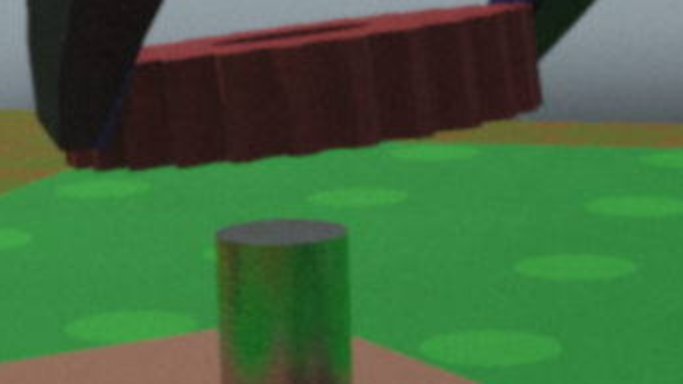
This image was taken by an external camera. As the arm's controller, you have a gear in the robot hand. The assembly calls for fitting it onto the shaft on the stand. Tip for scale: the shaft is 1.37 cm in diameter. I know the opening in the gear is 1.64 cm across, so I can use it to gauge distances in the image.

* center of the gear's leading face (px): (303, 132)
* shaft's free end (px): (281, 231)
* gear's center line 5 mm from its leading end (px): (297, 83)
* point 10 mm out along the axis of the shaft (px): (278, 135)
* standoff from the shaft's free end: 1.1 cm
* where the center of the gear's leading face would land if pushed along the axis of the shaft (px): (306, 236)

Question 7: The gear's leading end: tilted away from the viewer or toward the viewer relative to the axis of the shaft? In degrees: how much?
toward, 3°

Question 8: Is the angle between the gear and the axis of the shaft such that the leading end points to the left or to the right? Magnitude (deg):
right, 6°

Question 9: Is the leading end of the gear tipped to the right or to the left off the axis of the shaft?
right

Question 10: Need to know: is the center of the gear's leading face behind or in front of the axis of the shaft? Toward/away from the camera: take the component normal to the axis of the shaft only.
in front

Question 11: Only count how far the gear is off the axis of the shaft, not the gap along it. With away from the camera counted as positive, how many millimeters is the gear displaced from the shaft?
-3 mm
